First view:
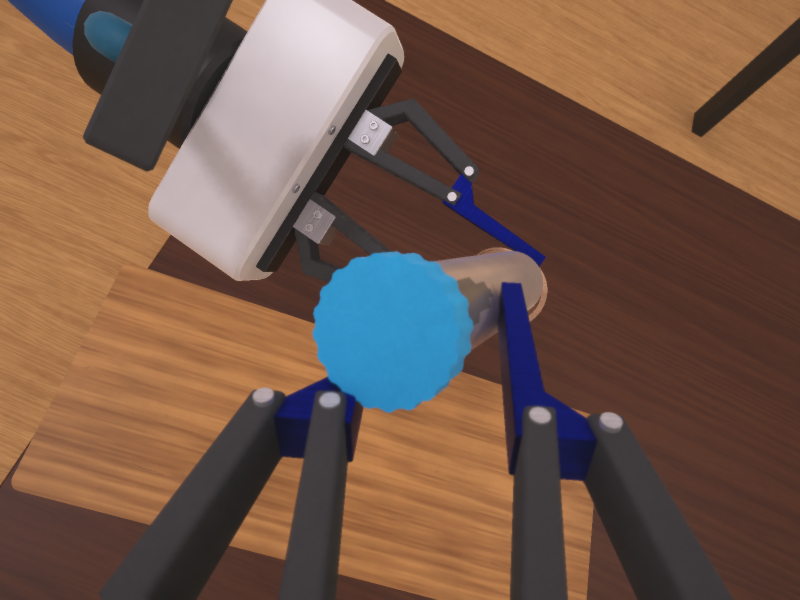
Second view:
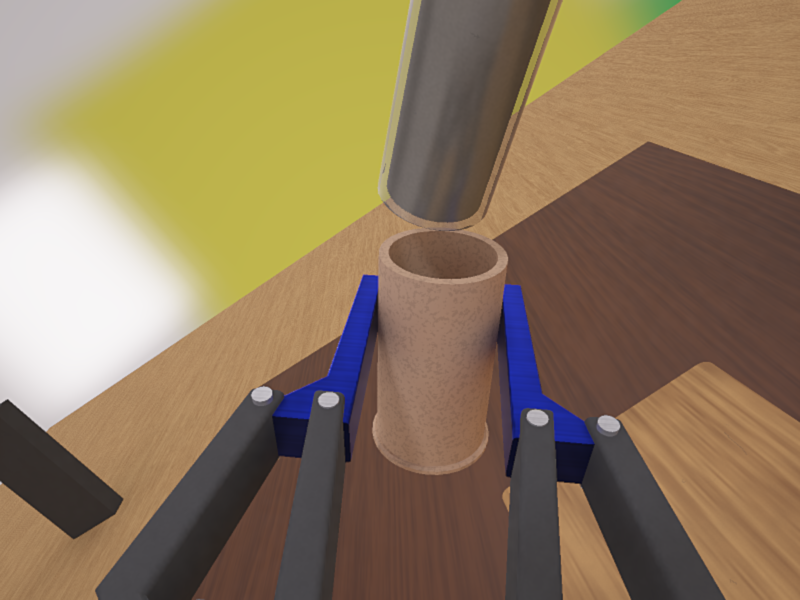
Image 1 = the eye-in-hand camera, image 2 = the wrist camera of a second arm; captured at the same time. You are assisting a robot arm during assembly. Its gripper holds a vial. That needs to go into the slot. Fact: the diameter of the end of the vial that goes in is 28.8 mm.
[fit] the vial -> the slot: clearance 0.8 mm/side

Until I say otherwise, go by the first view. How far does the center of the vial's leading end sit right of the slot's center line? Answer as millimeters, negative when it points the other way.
-1.5
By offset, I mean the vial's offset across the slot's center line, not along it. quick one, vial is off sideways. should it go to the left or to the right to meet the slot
to the right
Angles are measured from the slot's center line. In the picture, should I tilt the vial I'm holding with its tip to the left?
Yes
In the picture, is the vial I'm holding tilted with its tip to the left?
No
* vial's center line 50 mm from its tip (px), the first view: (483,293)
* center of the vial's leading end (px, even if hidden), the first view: (511,282)
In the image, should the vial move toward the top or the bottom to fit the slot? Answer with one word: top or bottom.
bottom
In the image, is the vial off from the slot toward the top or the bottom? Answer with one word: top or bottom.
top
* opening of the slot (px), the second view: (443,253)
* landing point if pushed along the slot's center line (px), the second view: (429,258)
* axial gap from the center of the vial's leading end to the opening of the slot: 17.6 mm
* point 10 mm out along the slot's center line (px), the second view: (445,219)
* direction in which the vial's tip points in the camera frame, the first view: [0.38, -0.11, 0.92]
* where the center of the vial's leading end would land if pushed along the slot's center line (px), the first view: (506,279)
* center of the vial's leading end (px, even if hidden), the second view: (432,197)
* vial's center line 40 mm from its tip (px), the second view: (474,41)
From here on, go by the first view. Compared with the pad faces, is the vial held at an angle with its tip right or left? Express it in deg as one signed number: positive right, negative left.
18
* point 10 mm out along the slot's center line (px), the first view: (512,293)
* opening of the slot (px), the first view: (509,290)
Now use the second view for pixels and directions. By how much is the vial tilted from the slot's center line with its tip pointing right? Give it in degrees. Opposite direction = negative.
-10
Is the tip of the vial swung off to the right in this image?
No.
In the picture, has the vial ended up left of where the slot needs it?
Yes
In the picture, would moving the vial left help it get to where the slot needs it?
No
